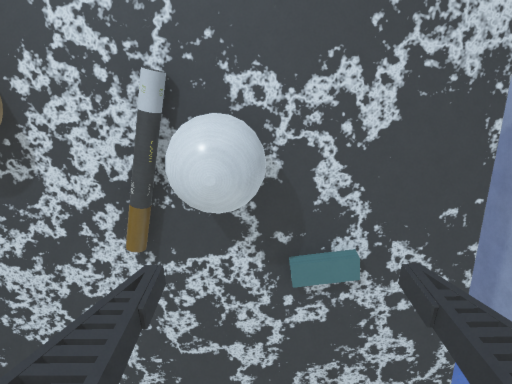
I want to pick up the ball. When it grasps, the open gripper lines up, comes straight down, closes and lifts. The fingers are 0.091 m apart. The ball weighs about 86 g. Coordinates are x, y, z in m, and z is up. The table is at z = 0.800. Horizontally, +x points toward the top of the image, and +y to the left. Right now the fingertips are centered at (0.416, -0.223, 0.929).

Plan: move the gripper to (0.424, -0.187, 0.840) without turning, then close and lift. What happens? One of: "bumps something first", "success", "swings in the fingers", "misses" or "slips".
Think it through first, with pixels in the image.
Open fingertips: (144, 178) and (285, 177)
Their height above the table: 0.040 m
Way in: clear.
The fingers overlap it by 0.025 m from their tips.
Width at the pads: 0.061 m
Once gripped, the pads press on it about 15° from head-on.
Weight: about 86 g
Center of mass: (216, 163), 0.007 m horizontally from the middle of where it's gripped
The pads can hold that.
Answer: success

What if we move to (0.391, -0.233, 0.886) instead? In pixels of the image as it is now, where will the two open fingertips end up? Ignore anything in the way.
(210, 263) and (376, 263)

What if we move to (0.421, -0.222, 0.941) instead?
(152, 285) and (415, 283)
